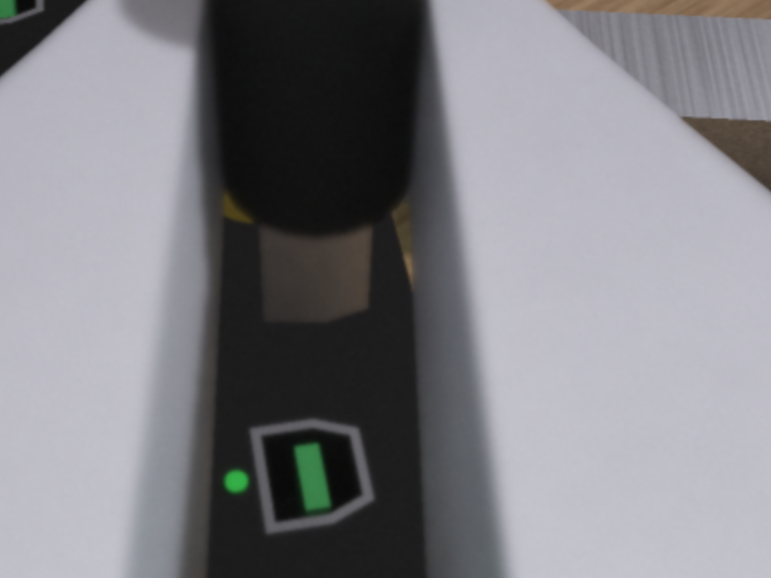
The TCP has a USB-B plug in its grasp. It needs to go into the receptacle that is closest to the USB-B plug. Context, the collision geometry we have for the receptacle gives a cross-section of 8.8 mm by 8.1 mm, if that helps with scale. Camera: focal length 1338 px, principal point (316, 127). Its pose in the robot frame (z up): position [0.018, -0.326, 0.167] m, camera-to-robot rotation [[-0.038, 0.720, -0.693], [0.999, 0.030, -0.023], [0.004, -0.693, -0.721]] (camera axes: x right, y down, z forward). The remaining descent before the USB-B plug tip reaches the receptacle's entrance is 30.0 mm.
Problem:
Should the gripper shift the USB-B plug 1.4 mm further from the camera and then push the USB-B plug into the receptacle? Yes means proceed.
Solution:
No. Twist the USB-B plug 10° anticlockwise, as seen from its top. Then make that move, and push it straight in.
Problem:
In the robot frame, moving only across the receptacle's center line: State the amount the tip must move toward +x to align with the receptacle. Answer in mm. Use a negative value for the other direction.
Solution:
-1.3
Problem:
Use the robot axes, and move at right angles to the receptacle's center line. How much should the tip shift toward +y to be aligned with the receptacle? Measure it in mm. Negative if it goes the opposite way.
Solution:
-0.3
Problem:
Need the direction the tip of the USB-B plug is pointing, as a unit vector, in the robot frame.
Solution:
[0.00, 0.00, -1.00]
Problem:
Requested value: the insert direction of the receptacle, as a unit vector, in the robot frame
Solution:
[0.00, 0.00, -1.00]
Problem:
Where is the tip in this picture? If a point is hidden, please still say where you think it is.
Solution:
(316, 278)
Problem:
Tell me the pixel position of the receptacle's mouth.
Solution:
(312, 471)
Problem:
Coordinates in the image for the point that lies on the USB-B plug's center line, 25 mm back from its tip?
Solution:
(316, 19)
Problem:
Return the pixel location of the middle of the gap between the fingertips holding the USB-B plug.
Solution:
(316, 27)
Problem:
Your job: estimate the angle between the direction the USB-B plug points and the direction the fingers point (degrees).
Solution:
89°
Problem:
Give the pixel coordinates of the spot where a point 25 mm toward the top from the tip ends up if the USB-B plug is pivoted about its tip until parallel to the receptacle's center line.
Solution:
(317, 20)
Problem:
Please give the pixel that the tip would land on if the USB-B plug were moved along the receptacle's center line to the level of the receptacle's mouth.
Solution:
(314, 485)
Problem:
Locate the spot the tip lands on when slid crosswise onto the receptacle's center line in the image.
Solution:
(313, 263)
